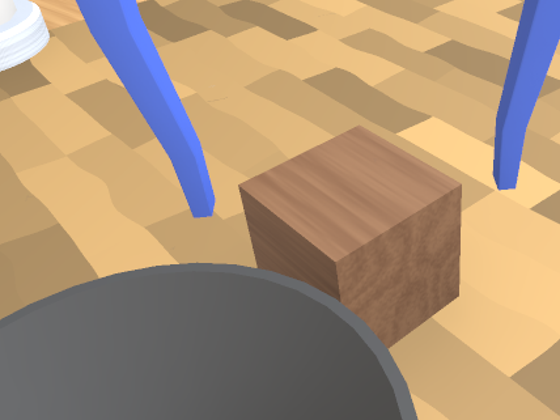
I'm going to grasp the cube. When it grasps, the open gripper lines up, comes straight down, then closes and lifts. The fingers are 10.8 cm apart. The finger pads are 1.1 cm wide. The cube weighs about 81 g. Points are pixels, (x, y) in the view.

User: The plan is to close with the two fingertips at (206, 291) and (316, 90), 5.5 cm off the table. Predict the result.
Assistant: The fingers miss it, and close on air.
